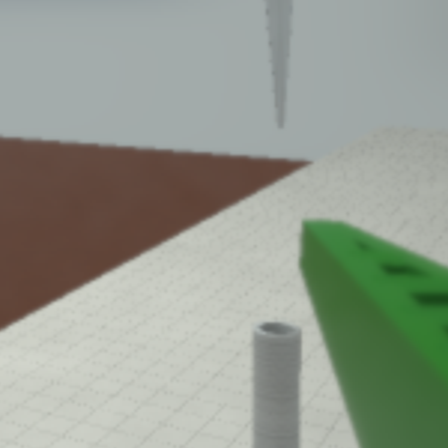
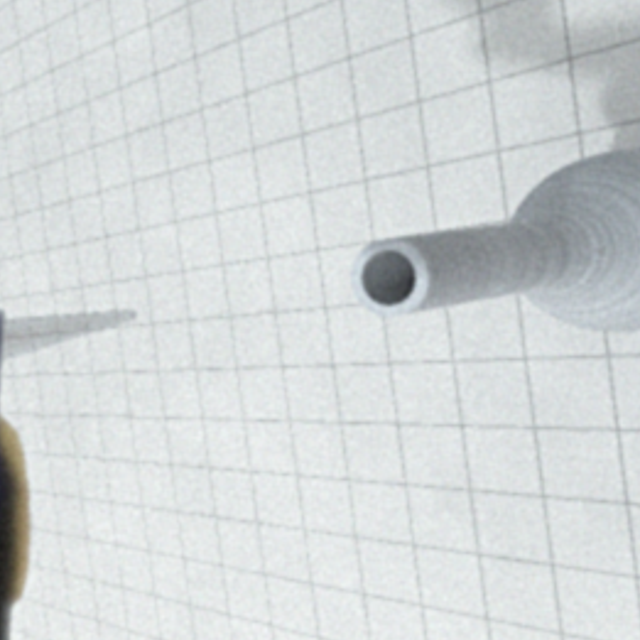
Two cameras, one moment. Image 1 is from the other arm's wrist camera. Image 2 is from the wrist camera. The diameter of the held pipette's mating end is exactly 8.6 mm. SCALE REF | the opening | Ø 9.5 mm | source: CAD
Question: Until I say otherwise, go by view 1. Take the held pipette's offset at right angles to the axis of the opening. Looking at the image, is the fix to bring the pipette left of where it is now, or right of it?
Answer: The fix is to bring it left.
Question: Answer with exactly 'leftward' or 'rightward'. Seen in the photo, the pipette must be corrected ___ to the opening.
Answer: leftward
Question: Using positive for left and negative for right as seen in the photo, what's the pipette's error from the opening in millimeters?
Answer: -1 mm
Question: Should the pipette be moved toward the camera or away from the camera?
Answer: toward the camera
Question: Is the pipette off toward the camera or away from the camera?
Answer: away from the camera
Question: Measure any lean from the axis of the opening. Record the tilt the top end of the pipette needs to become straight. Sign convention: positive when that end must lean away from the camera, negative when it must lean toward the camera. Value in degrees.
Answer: -2°
